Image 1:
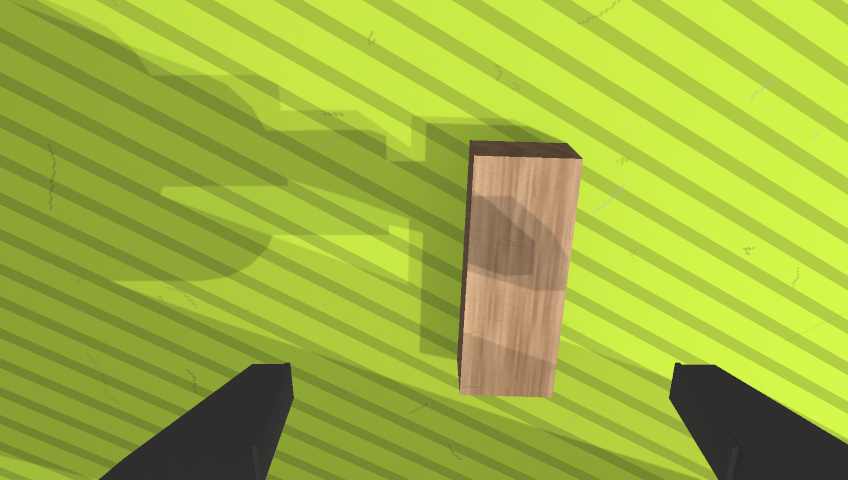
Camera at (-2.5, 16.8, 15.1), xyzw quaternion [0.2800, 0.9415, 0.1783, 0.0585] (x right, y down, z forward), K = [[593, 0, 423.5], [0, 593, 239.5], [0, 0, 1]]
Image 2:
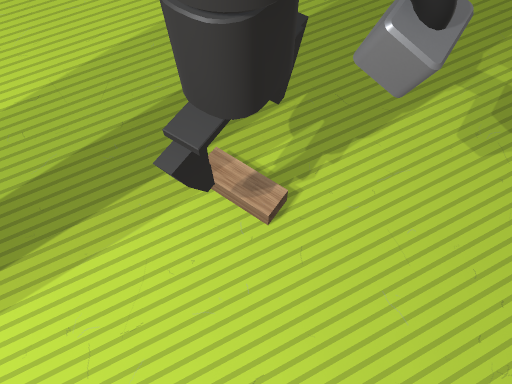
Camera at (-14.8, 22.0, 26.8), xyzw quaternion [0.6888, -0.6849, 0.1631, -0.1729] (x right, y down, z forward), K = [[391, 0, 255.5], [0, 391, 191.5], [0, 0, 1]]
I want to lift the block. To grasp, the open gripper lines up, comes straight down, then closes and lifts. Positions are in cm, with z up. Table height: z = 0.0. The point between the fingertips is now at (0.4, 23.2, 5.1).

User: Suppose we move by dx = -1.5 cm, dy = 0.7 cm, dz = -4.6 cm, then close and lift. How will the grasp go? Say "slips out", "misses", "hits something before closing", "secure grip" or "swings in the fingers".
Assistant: secure grip

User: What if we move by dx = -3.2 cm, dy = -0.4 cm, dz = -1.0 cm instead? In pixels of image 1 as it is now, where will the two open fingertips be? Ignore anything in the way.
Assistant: (415, 264) and (791, 263)

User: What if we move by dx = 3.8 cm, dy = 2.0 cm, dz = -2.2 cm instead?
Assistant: (243, 452) and (536, 452)
